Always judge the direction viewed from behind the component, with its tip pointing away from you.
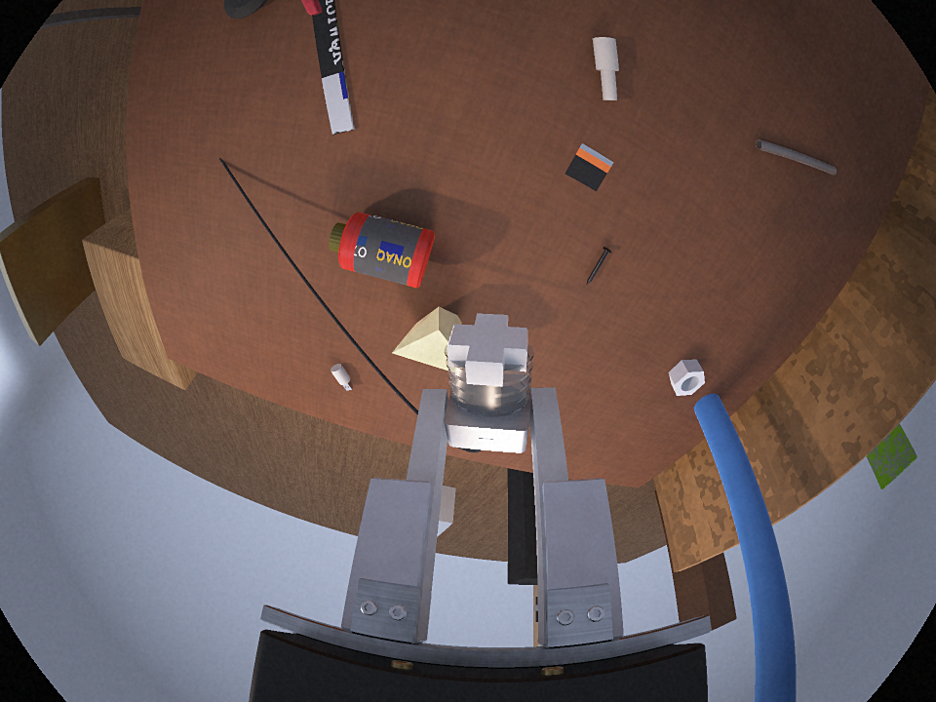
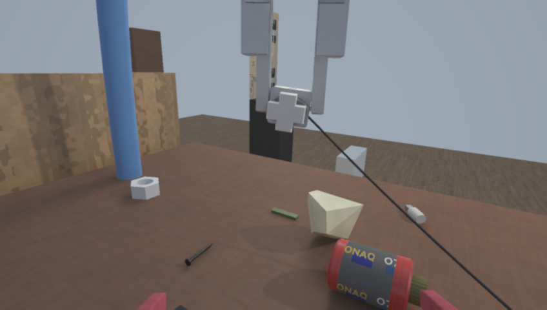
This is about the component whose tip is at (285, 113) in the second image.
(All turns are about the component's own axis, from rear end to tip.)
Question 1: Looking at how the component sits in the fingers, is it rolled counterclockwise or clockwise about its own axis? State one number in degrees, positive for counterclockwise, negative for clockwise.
5.7
